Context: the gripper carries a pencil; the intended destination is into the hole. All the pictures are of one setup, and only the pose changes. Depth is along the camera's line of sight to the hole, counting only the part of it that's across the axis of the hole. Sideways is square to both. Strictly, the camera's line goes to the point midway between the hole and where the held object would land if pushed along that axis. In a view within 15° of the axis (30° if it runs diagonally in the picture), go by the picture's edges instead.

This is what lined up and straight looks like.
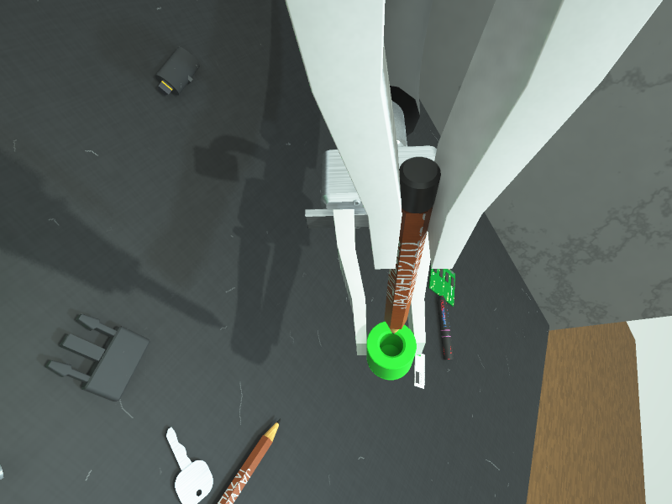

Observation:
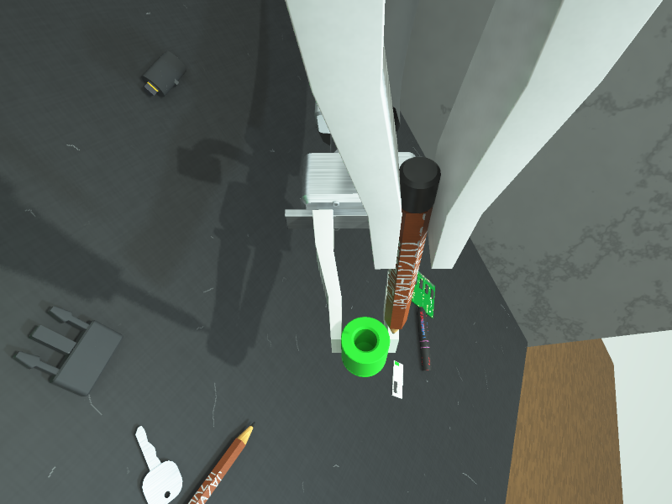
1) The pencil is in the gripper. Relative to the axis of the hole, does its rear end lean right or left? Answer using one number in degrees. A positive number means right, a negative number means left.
-2
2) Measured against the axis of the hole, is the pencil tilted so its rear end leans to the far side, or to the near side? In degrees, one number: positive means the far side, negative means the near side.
-3
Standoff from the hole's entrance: 18.6 mm

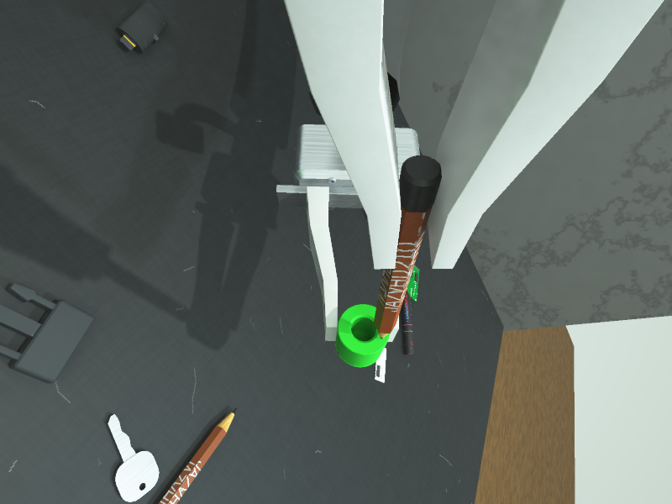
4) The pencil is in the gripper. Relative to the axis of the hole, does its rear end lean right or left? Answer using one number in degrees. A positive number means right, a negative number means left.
-4
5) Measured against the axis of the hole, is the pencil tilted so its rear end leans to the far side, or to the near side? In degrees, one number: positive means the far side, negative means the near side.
0
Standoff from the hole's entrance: 1.5 mm

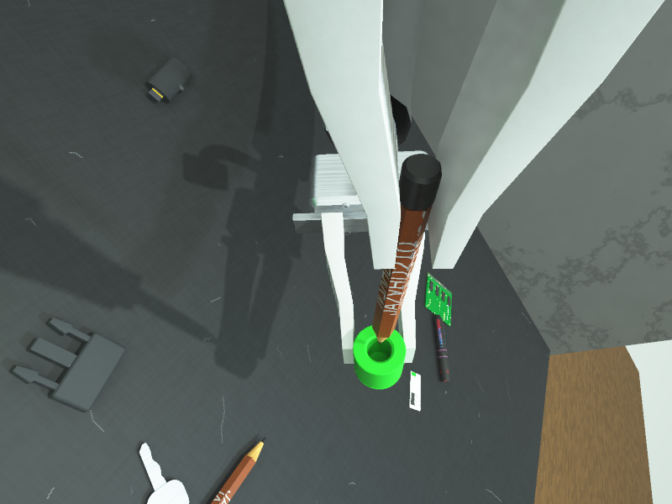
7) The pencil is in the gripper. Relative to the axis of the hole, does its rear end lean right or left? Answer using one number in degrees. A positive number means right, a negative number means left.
4
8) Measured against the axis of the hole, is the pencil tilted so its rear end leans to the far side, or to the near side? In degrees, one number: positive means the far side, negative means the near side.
-1
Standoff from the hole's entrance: 5.8 mm

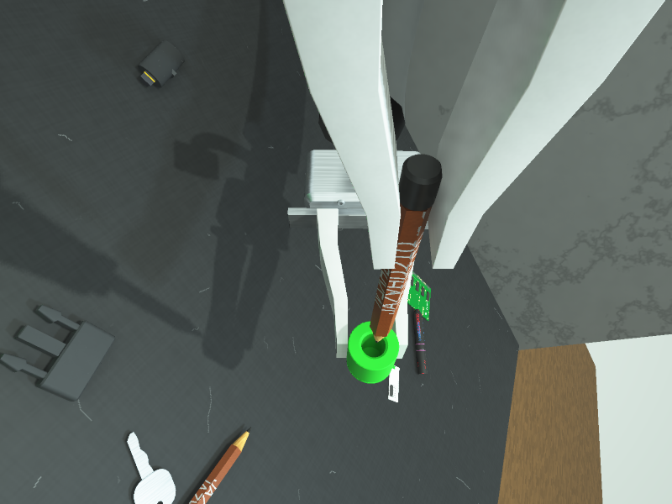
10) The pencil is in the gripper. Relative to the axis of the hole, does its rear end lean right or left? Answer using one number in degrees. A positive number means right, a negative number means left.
0
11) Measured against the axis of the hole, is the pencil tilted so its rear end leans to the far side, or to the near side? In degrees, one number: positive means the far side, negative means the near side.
0
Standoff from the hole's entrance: 11.0 mm

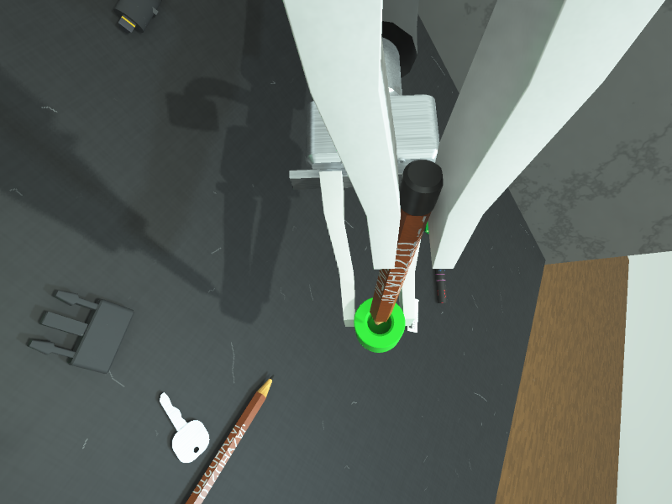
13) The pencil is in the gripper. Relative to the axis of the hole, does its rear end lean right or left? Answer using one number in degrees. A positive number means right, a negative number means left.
4
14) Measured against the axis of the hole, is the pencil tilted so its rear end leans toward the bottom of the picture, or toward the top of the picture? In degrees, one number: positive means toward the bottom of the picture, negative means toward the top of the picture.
-8
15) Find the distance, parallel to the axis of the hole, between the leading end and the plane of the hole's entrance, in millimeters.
Unclear when looking along the axis: about 0 to 10 mm. A look from the side would settle it.
